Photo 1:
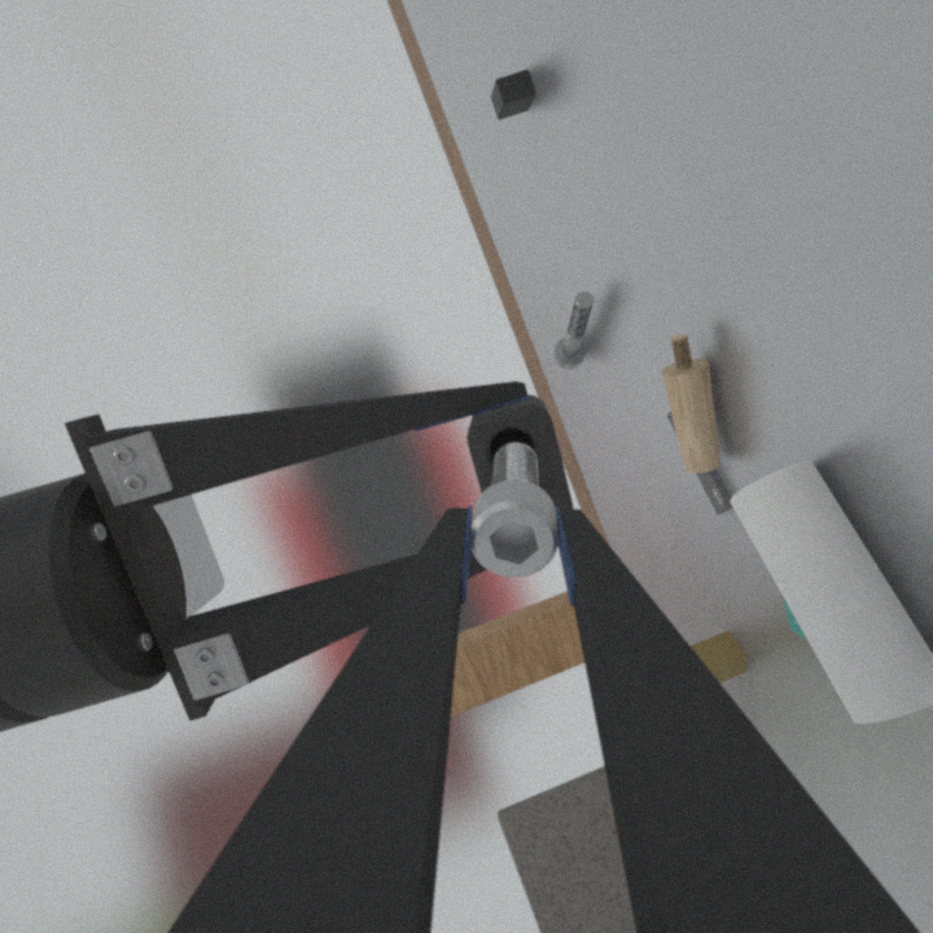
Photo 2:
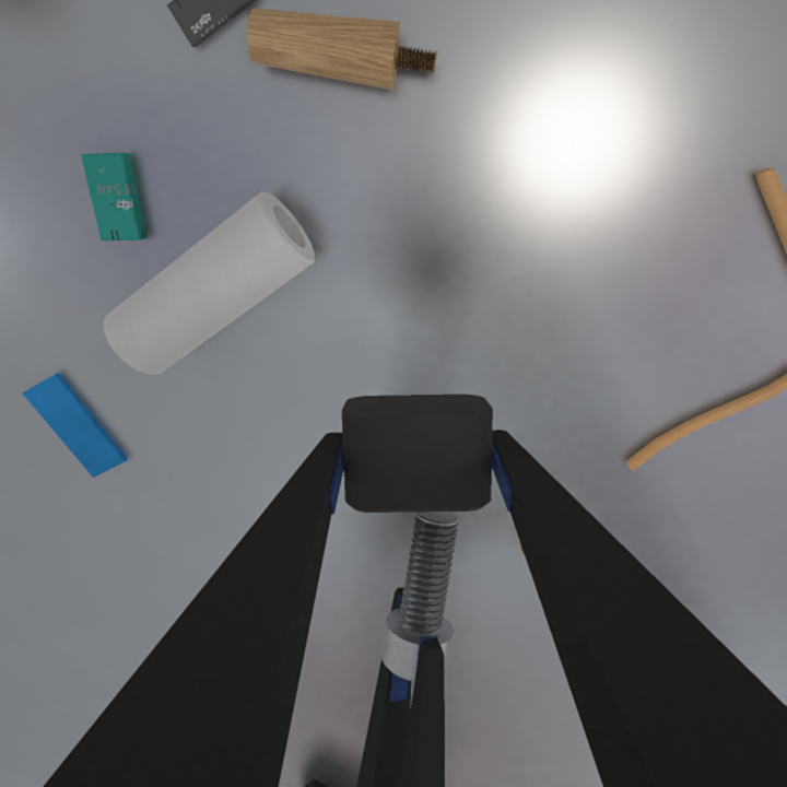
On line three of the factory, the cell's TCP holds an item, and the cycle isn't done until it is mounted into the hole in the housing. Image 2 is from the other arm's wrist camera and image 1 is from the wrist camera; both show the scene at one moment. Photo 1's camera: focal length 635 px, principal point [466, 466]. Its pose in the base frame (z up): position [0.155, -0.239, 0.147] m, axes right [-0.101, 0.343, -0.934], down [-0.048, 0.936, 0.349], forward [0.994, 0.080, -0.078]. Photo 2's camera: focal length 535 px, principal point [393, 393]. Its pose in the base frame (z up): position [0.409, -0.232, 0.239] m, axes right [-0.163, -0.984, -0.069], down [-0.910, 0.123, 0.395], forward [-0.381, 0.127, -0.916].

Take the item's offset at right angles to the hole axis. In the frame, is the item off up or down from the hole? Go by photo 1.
down
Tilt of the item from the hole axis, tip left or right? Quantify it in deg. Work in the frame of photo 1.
Right, 1°
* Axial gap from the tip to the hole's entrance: 5.3 mm
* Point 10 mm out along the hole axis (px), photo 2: [444, 531]
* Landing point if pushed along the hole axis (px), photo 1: [515, 457]
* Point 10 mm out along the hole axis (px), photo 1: [512, 460]
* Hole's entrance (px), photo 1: [512, 451]
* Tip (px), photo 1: [515, 461]
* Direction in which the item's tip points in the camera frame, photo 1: [0.08, -0.40, 0.91]
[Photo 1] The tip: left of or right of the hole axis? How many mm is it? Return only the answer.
Right, 0.9 mm
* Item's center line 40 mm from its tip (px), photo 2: [415, 653]
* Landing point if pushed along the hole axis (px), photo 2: [437, 495]
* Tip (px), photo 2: [437, 514]
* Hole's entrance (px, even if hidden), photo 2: [444, 496]
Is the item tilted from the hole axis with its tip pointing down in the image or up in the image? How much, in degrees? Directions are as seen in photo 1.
Up, 10°
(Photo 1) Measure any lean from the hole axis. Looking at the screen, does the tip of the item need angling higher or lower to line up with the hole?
Lower
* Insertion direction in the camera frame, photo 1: [0.05, -0.24, 0.97]
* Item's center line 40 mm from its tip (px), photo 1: [514, 536]
